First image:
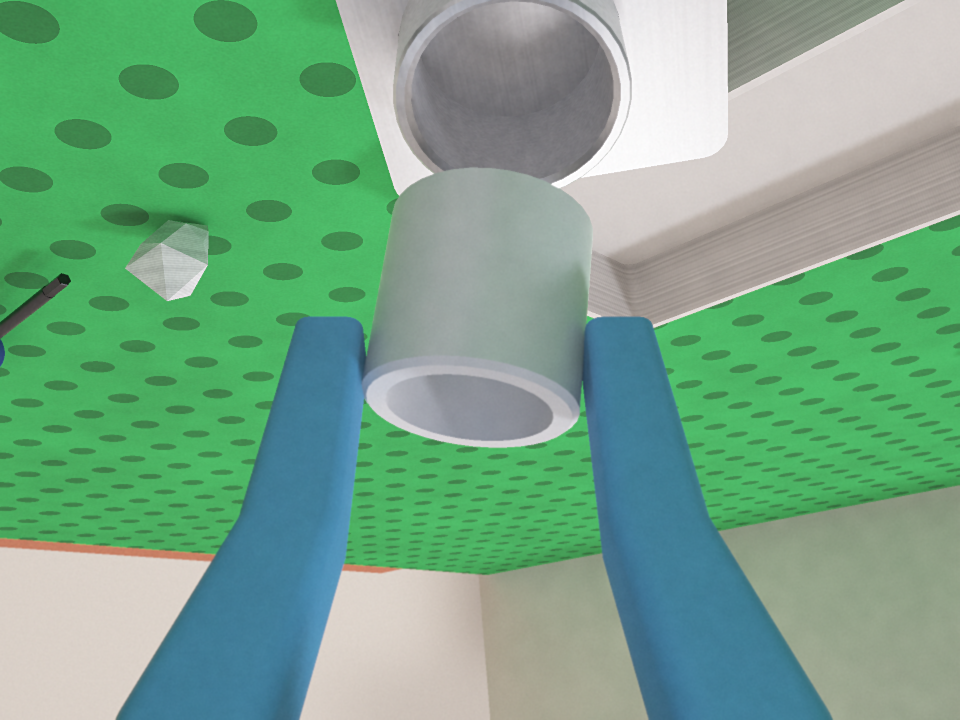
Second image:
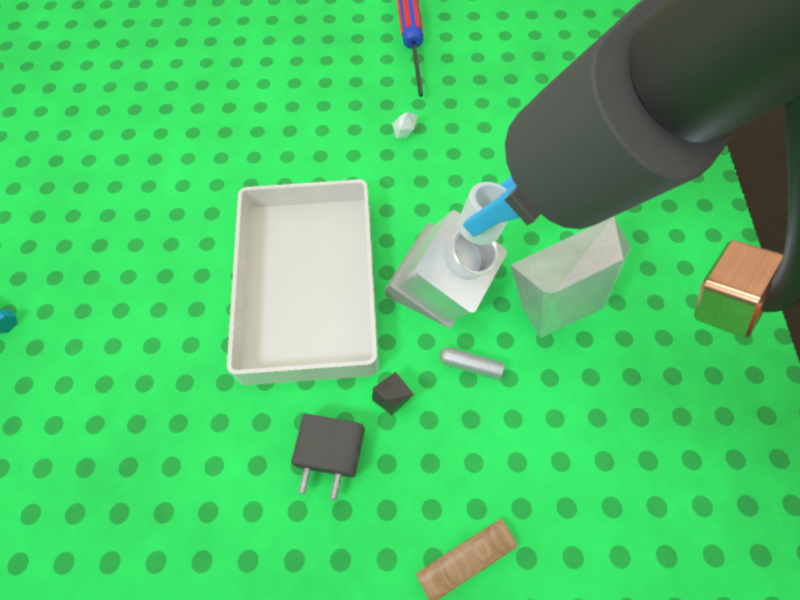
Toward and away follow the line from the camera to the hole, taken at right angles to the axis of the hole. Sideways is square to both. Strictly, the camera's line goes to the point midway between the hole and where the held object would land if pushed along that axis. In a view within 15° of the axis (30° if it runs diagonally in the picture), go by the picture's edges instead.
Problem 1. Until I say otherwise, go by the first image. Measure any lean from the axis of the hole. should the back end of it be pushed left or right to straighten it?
right

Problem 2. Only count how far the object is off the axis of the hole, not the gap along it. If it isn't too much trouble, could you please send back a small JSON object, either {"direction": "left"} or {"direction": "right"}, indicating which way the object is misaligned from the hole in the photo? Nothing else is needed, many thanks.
{"direction": "left"}

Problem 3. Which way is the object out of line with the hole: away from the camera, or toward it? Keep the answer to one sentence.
It is out of line away from the camera.

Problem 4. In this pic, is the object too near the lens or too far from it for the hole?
Too far

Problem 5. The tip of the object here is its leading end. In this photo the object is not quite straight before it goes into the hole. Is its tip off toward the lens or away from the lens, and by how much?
Toward the lens, 19°

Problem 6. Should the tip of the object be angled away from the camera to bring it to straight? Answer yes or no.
yes
